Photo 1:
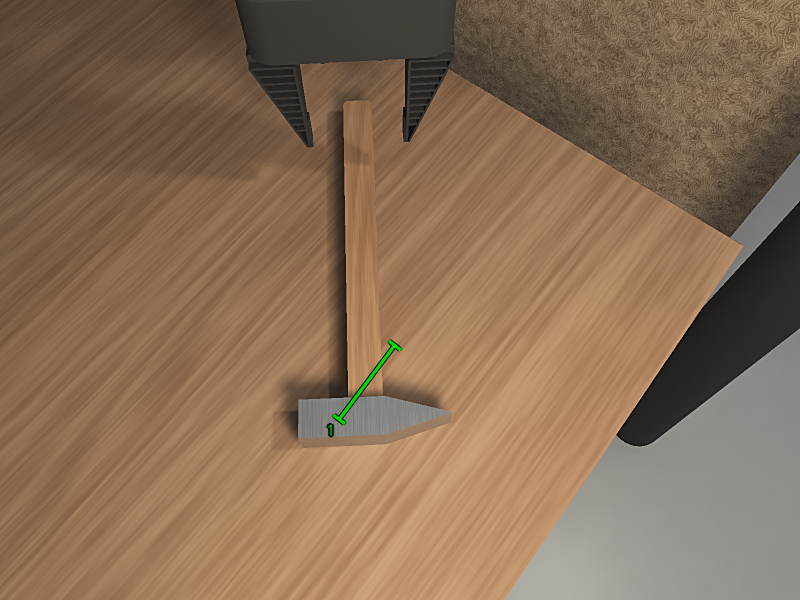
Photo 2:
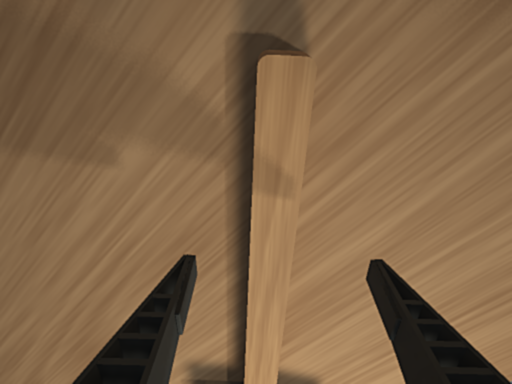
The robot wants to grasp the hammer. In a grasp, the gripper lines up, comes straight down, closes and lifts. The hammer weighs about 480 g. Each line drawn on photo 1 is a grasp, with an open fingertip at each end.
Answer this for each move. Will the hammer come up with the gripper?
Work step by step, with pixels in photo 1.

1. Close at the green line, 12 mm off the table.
Open fingertips: [339, 419] and [394, 345]
Way in: a finger hits the hammer at [330, 411].
Answer: No
